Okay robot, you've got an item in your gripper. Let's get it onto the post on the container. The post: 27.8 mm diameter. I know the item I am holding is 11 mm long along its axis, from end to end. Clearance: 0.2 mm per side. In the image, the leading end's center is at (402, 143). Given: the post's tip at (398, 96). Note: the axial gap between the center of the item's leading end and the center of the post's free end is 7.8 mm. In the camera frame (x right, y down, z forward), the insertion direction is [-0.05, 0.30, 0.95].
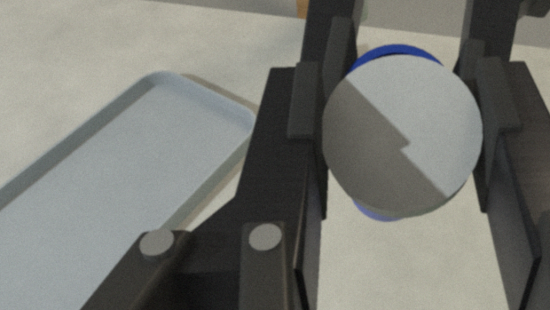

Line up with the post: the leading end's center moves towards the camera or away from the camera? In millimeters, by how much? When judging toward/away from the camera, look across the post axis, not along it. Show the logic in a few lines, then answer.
Leading end at (402, 143), post at (398, 96)
Gap along the axis ≈ 7.8 mm
Pushed straight on, it lands at (400, 151)
Its miss has a component of 54.6 px towards the camera
Scale that way ≈ 4.08 px/mm
Offset = 54.6 / 4.08 = 13.4 mm
Answer: away, 13.4 mm
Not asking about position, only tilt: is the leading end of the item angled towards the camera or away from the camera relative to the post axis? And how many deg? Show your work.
If it were straight, the item would be seen about 15° from end-on
It's seen about 14° from end-on
Its rear end leans 15 - 14 = 1° towards the camera, so its leading end points away from the camera
Answer: away, 1°
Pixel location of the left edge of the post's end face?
(343, 87)
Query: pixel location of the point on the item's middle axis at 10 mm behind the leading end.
(401, 131)
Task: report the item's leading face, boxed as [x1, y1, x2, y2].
[328, 74, 475, 218]
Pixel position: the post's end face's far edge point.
(406, 45)
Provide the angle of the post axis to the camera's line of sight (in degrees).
19°
